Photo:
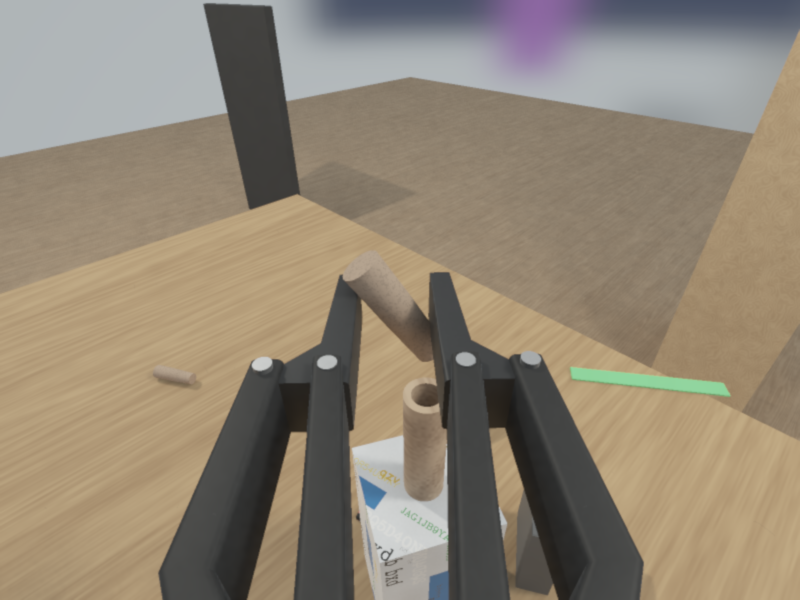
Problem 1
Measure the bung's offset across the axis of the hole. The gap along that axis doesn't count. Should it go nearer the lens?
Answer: No
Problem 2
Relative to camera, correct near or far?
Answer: Far
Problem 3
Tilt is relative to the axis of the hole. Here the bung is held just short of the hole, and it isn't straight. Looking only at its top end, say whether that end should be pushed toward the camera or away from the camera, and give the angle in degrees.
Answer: Away from the camera, 4°
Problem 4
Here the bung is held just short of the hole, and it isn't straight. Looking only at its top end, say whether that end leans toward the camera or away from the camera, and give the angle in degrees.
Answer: Toward the camera, 4°
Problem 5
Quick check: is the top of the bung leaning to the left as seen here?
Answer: Yes.
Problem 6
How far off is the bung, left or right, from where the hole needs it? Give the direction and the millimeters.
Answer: 1.0 mm right
